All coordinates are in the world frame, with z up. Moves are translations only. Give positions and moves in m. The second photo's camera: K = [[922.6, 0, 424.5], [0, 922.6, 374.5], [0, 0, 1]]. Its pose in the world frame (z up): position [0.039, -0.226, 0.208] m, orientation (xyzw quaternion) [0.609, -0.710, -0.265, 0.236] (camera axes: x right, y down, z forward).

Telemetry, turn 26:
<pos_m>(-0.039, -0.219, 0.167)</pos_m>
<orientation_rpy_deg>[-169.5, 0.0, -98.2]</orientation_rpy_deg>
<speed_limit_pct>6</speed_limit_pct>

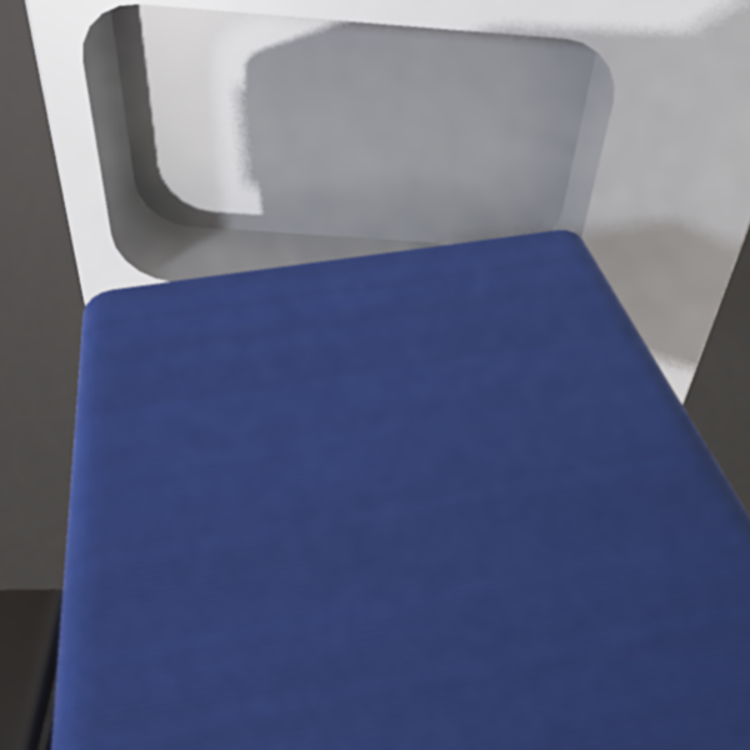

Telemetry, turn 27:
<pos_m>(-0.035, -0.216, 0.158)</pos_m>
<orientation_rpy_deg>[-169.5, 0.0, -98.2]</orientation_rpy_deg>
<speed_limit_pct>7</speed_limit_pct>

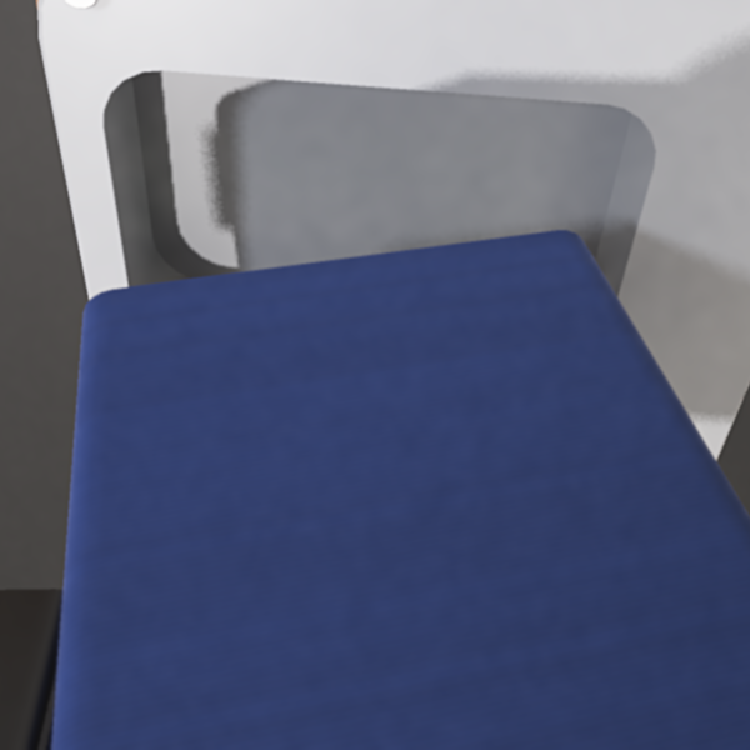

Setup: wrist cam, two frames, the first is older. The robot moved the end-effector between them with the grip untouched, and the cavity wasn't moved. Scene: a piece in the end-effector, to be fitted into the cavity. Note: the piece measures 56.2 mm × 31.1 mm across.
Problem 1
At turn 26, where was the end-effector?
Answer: (-0.039, -0.219, 0.167)
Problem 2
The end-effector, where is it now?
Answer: (-0.035, -0.216, 0.158)
